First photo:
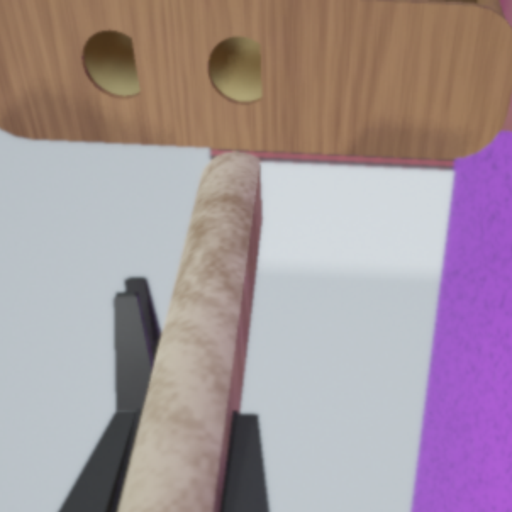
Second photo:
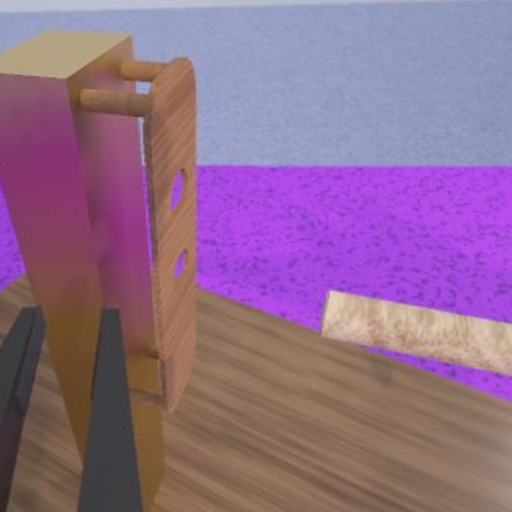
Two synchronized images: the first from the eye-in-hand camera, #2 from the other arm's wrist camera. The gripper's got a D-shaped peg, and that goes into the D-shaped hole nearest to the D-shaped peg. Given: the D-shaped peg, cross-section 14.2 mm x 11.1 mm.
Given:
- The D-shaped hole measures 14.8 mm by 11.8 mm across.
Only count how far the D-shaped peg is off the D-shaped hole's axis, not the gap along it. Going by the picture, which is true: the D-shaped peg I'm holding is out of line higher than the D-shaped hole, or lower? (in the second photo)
lower

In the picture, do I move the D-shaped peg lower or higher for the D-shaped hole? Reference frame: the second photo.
Move it higher in the picture.

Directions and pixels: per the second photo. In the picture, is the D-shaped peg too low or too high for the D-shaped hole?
It's too low in the picture.

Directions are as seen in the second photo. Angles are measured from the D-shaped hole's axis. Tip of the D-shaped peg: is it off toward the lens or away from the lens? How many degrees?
Toward the lens, 2.3°

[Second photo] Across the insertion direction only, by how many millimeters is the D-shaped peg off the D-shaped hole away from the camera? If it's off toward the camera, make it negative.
+1.8 mm

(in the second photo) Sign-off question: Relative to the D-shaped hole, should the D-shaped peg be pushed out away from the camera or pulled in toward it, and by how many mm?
In toward the camera, 1.8 mm
